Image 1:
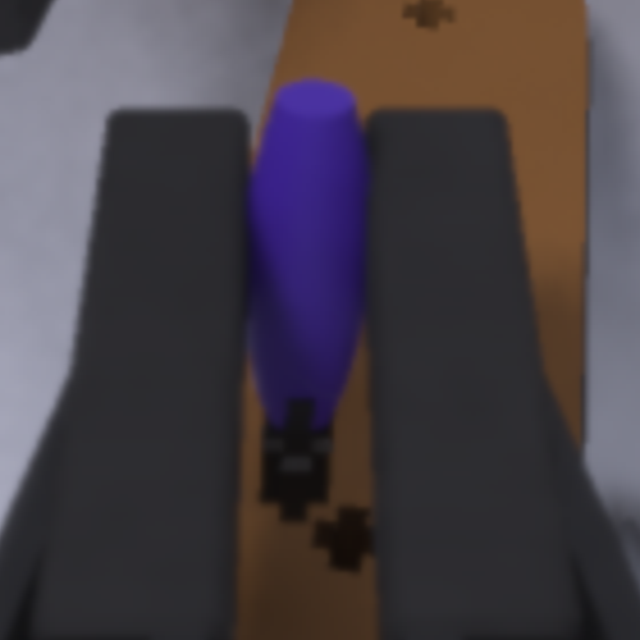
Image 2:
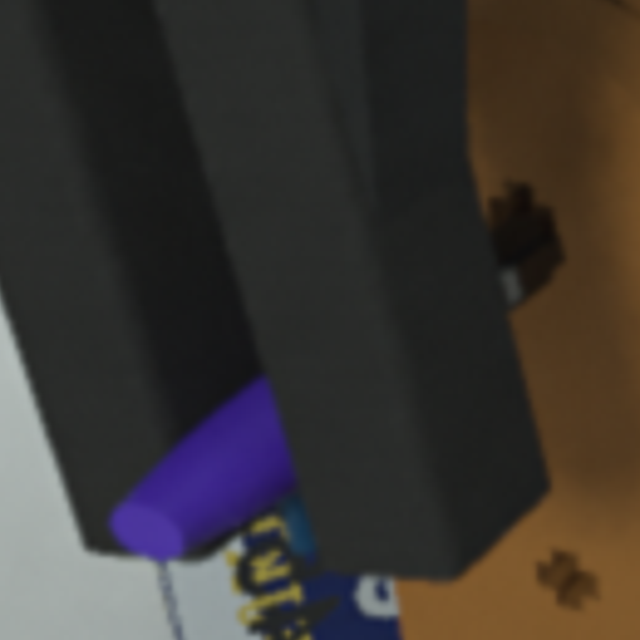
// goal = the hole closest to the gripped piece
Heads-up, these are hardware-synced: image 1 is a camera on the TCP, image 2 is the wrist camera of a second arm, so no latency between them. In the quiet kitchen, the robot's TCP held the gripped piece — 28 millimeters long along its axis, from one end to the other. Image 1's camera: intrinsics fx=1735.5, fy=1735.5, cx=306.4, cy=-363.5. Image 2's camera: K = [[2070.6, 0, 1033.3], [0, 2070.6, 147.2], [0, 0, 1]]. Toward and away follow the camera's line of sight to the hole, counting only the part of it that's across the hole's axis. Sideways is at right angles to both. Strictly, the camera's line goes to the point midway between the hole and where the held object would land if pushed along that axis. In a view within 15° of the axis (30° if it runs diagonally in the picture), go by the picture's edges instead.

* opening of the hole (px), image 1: (349, 538)
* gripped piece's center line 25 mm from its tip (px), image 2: (203, 491)
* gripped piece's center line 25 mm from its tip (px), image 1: (312, 150)
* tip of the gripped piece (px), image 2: (534, 246)
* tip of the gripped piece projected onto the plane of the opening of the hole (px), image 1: (293, 538)
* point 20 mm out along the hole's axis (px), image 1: (355, 273)
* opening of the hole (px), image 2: (521, 216)
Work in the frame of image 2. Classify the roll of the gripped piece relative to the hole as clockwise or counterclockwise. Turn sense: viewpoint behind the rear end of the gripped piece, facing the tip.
counterclockwise
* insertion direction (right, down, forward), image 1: [-0.01, 0.91, 0.42]
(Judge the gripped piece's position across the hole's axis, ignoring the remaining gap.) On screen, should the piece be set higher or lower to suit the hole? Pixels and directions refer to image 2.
higher
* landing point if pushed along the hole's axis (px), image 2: (570, 216)
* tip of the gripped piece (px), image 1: (294, 493)
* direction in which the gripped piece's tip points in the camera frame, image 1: [-0.04, 0.90, 0.44]
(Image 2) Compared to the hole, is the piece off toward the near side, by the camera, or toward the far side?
Toward the near side, 2.7 mm.
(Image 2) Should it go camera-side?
No.
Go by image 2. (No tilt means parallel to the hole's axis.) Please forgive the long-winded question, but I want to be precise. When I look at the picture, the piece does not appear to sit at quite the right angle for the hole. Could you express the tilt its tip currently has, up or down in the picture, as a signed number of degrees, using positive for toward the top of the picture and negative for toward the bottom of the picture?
-2°
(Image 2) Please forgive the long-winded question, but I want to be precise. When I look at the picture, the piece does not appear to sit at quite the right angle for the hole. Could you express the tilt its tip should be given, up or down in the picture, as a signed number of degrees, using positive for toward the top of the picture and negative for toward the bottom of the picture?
+2°
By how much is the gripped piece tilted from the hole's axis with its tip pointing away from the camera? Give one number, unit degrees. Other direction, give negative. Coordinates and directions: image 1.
+1
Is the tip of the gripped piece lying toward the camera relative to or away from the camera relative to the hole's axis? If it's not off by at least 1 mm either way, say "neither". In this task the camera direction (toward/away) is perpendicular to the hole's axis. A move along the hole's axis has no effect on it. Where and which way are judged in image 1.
neither
